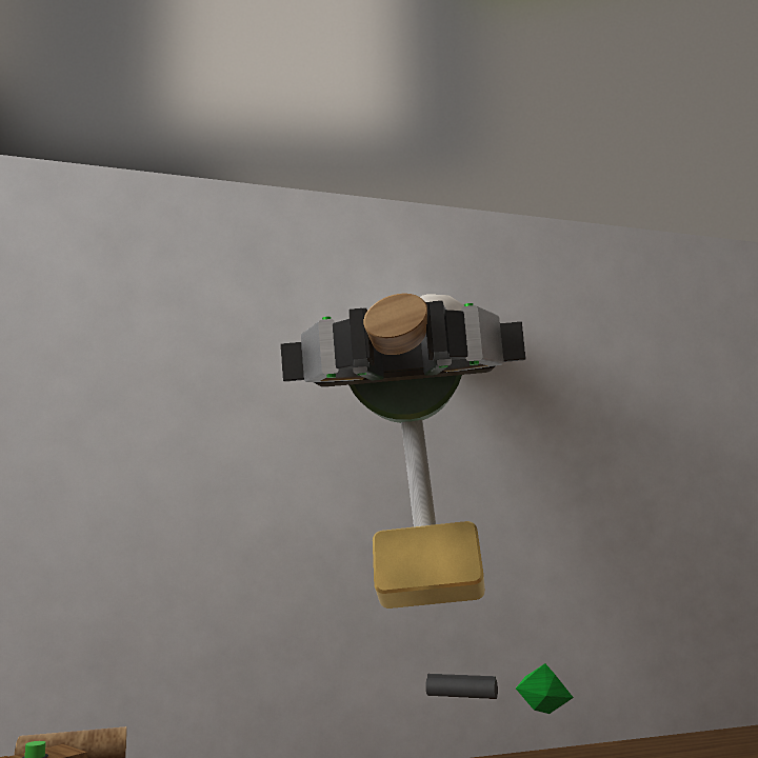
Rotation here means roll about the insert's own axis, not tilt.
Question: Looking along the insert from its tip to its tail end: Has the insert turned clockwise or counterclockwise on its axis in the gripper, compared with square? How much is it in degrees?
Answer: counterclockwise, 14 deg

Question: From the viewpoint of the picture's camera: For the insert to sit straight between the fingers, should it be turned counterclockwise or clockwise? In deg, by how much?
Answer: clockwise, 14 deg

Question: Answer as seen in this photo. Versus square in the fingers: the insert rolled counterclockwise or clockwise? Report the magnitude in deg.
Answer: counterclockwise, 14 deg

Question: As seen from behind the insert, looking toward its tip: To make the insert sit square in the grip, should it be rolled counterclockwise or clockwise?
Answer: counterclockwise
